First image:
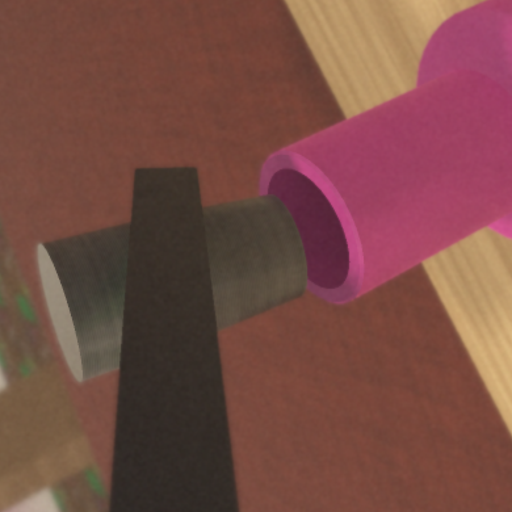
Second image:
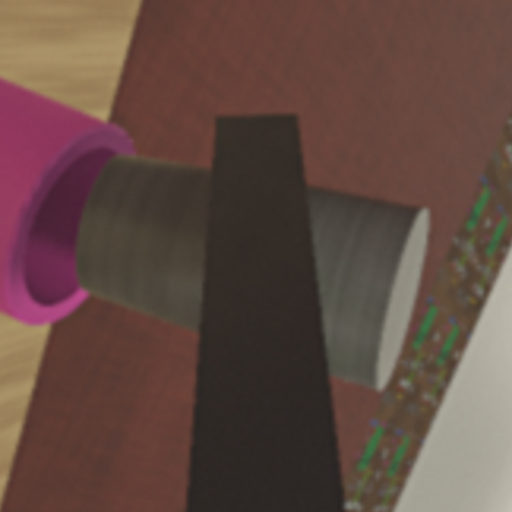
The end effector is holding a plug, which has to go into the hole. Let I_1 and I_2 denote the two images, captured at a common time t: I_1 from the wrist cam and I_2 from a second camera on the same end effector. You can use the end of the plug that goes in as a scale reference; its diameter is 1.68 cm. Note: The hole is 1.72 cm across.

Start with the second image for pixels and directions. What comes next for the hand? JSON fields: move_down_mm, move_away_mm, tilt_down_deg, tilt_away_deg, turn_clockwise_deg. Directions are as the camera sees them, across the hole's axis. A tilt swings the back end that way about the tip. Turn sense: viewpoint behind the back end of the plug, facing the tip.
{"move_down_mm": 1.5, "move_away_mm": 1.1, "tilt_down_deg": 9, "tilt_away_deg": -7, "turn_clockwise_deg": 0}

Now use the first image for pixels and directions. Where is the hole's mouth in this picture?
(306, 229)

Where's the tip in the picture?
(282, 246)

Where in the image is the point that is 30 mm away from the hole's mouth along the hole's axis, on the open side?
(109, 328)

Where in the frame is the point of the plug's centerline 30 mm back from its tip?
(62, 312)

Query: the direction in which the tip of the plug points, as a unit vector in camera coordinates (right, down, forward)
[0.92, -0.27, 0.30]

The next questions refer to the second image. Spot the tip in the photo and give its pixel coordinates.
(106, 223)

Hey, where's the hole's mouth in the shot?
(77, 227)

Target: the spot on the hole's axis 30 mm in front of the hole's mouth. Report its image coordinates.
(339, 345)

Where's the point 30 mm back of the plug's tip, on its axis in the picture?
(399, 298)

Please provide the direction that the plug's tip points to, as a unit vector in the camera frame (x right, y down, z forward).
[-0.95, -0.23, 0.19]

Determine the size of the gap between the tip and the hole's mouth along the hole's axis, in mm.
3 mm

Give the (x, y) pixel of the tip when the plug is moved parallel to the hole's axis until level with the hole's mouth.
(79, 211)

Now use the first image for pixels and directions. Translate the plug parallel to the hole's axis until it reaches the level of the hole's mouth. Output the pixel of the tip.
(302, 236)
